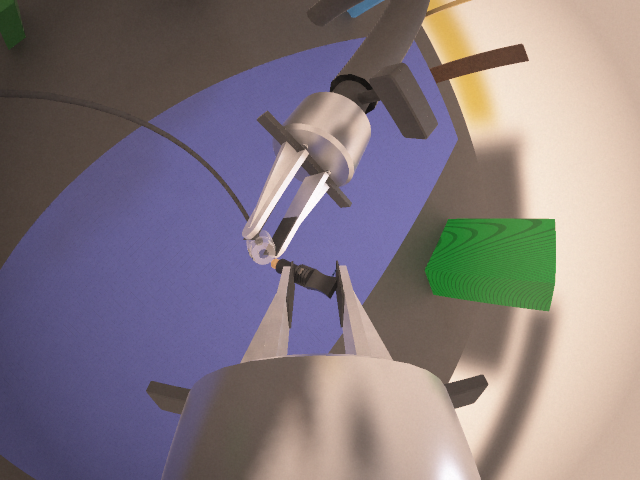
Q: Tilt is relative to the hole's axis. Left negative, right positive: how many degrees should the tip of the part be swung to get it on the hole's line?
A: 30°
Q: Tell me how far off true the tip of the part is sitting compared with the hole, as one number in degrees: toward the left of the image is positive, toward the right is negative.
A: 30°
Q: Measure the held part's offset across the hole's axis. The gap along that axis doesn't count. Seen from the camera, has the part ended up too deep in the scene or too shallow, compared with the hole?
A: Too deep
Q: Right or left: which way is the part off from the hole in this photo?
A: It's off to the right.
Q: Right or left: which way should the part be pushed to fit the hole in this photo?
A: It should be pushed to the left.
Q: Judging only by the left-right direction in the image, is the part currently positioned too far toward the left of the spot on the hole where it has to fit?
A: No
